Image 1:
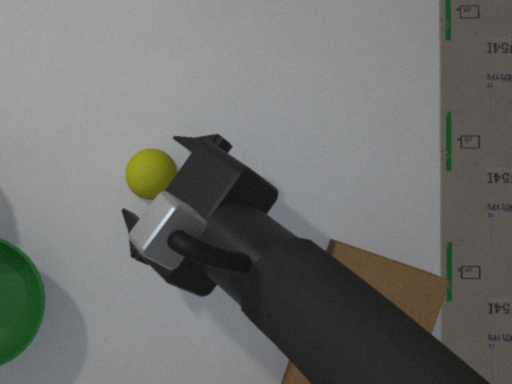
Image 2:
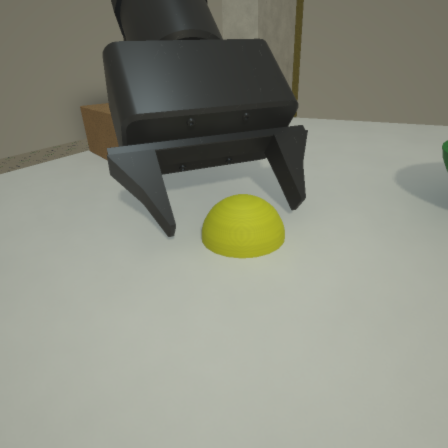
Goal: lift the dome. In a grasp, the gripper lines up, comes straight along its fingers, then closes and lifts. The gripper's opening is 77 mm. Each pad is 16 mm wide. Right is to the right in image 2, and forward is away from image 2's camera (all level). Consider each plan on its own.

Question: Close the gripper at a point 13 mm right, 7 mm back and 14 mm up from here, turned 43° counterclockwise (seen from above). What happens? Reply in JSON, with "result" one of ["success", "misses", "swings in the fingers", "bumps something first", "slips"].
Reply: {"result": "slips"}

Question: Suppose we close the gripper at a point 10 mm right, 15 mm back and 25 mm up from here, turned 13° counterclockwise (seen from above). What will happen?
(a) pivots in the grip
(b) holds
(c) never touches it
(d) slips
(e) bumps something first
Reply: c

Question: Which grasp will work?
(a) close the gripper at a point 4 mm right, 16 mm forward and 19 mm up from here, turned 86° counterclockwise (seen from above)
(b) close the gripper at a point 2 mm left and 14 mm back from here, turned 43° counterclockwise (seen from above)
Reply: (b)

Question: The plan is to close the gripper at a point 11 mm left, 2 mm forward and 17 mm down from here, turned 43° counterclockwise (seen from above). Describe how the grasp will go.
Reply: A finger hits the table on the way in.

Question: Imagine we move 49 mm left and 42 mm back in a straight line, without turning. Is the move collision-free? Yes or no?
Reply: No

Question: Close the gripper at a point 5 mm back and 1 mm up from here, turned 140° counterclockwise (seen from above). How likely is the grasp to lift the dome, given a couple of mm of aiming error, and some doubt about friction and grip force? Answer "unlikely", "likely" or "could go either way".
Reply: could go either way
